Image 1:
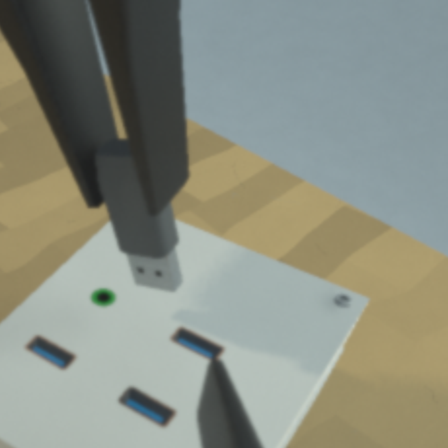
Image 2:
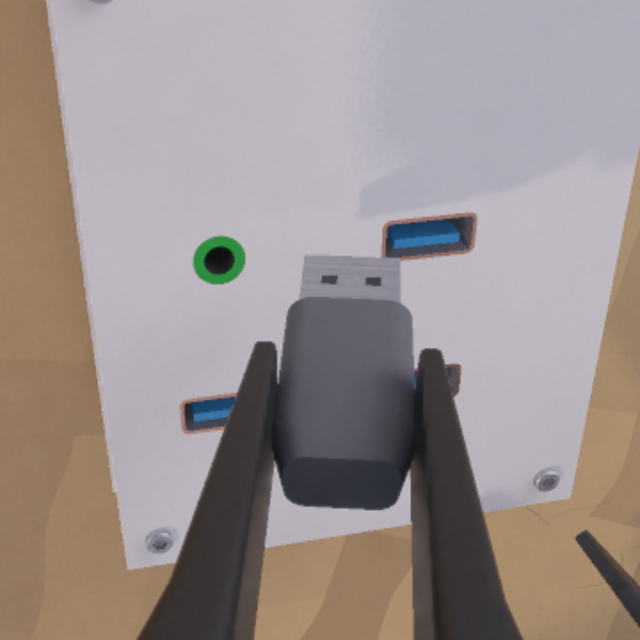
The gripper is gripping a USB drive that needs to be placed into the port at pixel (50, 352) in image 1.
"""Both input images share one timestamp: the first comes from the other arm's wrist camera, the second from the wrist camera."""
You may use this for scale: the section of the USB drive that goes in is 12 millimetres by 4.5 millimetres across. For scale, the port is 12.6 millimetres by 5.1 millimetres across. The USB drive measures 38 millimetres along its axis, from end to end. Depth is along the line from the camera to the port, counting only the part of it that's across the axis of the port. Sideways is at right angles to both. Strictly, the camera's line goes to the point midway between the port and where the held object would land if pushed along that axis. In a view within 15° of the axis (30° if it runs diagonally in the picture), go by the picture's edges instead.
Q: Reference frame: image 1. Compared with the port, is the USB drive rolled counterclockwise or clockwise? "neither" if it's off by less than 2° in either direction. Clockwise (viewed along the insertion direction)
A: neither

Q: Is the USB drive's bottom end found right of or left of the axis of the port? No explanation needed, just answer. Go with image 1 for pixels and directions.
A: right

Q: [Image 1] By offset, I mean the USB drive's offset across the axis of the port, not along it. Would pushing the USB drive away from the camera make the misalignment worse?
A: Yes

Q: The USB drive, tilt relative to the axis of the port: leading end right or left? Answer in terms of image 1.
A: right

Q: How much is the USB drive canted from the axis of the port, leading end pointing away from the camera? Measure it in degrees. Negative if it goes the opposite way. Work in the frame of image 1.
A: -4

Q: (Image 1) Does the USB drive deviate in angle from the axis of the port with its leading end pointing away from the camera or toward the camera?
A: toward
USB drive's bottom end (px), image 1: (158, 283)
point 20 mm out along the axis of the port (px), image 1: (47, 297)
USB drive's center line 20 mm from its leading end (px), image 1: (141, 218)
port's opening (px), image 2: (227, 411)
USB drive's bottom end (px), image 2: (351, 270)
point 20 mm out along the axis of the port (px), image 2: (253, 495)
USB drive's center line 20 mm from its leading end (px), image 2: (346, 369)
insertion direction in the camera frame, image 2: [-0.22, -0.55, 0.80]
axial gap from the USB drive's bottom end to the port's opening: 11.6 mm
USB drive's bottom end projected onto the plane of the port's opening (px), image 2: (328, 232)
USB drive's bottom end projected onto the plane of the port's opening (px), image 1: (153, 314)
